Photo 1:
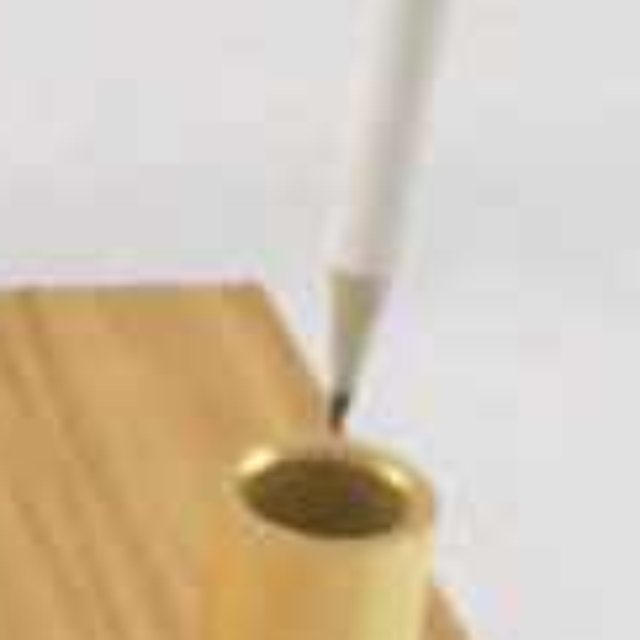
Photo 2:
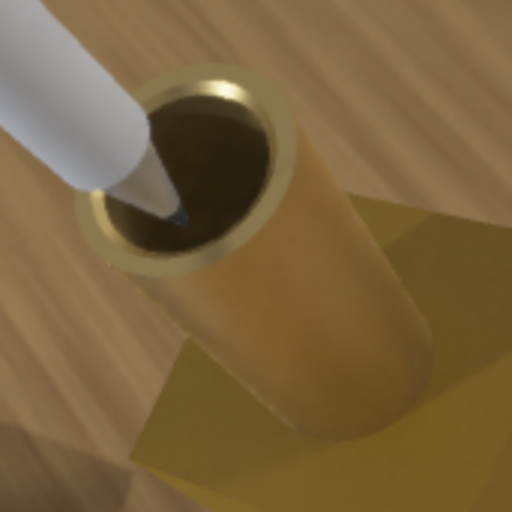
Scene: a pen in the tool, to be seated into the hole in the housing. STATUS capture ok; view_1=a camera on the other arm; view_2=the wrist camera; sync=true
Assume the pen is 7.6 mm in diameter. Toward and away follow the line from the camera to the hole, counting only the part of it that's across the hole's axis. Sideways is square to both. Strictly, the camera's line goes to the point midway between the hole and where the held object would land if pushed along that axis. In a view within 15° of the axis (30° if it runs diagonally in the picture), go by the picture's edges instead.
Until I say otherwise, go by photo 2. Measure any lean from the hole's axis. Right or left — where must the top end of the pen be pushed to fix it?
It must be pushed to the right.

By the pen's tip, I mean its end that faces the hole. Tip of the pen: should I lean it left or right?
Left.

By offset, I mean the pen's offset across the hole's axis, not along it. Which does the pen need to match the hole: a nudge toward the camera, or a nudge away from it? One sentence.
It needs a nudge away from the camera.

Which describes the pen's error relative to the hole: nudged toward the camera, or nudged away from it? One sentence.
It's nudged toward the camera.
